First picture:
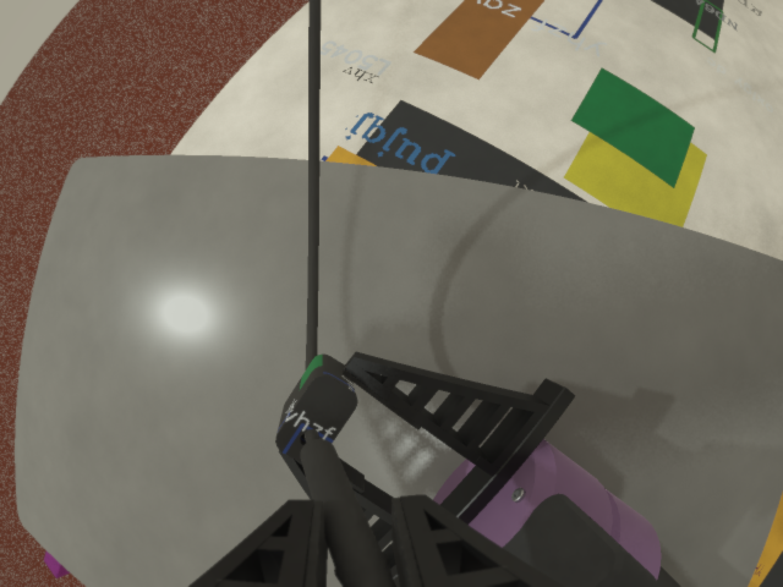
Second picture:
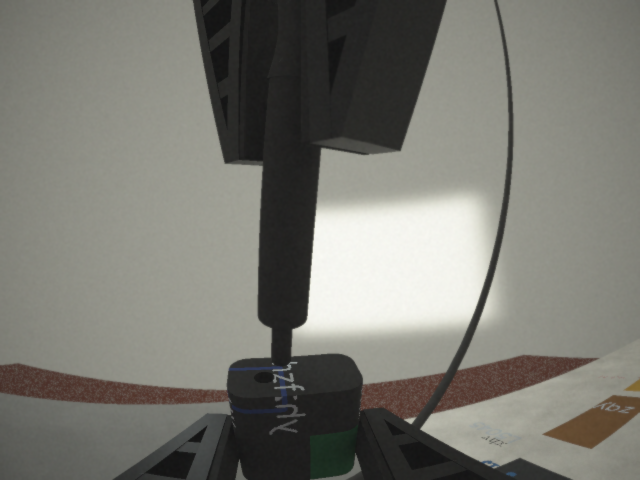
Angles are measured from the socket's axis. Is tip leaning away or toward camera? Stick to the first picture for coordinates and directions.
toward

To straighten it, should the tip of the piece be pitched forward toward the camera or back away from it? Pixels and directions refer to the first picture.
The tip should be pitched back away from the camera.

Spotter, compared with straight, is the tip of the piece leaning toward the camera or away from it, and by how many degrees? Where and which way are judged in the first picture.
Toward the camera, 2°

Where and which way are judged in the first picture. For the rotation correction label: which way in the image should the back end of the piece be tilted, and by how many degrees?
Left, 10°

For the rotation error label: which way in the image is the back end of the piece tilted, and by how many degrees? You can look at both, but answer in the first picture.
Right, 10°

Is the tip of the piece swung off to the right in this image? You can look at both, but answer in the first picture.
No.

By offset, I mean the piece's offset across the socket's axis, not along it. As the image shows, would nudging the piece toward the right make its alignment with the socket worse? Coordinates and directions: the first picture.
Yes

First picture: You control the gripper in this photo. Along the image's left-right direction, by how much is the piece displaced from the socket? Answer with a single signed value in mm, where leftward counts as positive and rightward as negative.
-1.2 mm

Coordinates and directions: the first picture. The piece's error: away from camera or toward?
Toward the camera.
